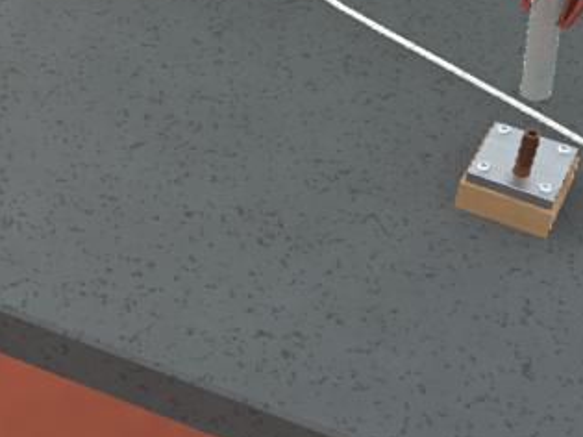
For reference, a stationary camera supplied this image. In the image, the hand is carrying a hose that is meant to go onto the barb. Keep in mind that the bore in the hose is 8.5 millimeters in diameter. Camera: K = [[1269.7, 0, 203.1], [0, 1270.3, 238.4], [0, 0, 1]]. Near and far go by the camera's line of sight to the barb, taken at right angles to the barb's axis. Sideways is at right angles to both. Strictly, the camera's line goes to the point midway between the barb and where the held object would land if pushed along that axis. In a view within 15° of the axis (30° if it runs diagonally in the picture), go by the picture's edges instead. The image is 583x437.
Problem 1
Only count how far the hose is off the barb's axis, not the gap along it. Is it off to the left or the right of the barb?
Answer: left

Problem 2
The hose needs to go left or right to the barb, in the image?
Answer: Right

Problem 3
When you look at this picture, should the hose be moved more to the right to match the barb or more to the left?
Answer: right

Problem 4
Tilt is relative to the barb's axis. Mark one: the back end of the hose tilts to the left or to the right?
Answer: left

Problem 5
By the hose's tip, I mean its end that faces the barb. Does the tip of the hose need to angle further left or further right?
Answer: Further left
